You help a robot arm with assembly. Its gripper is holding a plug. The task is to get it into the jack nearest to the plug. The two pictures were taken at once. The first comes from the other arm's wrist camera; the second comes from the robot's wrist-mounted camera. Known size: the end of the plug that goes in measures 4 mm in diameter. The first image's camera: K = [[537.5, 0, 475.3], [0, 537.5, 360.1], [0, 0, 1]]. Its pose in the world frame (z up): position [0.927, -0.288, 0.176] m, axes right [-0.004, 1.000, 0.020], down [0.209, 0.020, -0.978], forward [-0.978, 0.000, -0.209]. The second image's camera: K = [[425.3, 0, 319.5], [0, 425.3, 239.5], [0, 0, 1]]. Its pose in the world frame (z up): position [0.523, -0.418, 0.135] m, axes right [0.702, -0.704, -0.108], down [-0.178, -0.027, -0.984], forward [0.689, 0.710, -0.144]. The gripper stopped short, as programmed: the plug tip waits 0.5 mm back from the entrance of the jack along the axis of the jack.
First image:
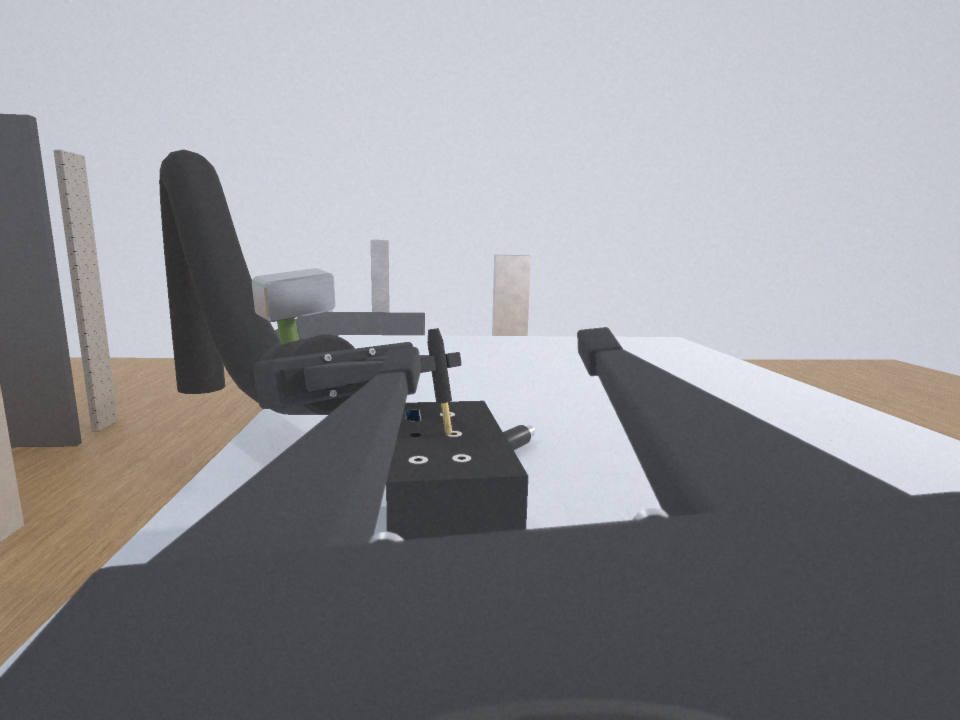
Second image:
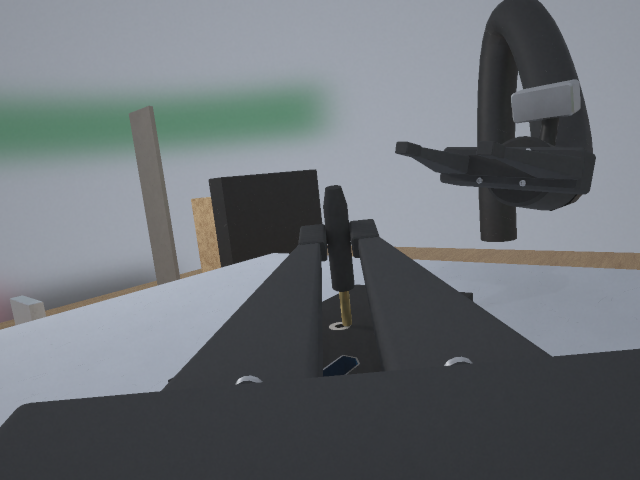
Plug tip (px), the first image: (448, 433)
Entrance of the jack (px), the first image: (453, 433)
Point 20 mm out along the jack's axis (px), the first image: (454, 399)
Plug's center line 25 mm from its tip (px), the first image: (442, 389)
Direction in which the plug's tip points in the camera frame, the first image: [0.14, 0.99, 0.03]
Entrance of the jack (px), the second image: (340, 326)
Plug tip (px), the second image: (347, 324)
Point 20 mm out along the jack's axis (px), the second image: (335, 279)
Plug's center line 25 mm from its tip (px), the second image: (341, 270)
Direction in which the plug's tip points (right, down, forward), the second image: [0.11, 0.92, 0.37]
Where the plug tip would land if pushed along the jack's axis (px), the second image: (347, 325)
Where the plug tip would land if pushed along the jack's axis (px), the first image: (448, 434)
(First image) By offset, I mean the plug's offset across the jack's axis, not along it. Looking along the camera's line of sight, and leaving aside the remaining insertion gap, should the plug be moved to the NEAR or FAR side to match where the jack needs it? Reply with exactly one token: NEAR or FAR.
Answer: FAR
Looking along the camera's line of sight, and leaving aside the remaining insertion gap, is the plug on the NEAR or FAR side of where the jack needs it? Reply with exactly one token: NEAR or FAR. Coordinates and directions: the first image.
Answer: NEAR
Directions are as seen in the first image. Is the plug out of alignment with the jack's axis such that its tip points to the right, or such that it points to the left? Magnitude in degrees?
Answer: Right, 9 degrees
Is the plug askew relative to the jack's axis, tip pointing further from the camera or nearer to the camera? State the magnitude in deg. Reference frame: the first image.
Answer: Nearer, 11 degrees
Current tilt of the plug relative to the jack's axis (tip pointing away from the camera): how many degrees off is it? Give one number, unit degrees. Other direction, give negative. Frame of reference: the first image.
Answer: -11
